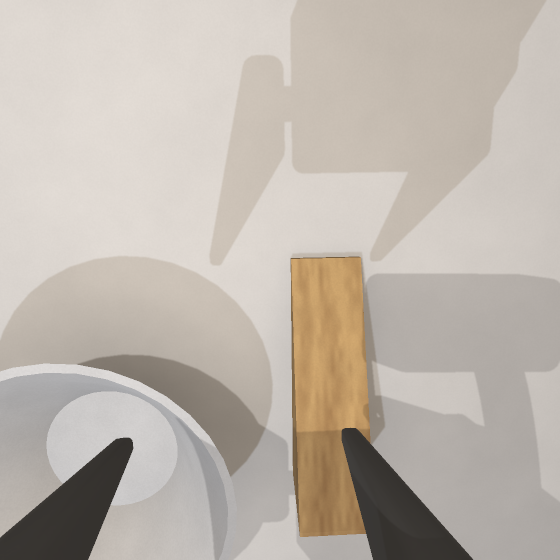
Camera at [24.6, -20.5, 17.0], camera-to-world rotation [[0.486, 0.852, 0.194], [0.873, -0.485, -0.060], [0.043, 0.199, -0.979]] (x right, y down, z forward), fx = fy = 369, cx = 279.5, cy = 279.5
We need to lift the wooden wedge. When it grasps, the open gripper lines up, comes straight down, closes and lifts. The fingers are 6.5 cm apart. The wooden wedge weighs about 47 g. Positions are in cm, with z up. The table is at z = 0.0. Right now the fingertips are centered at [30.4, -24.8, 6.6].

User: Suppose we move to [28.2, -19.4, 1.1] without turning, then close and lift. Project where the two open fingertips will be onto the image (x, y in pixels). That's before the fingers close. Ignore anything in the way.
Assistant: [252, 269] and [399, 265]

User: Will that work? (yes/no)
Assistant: no
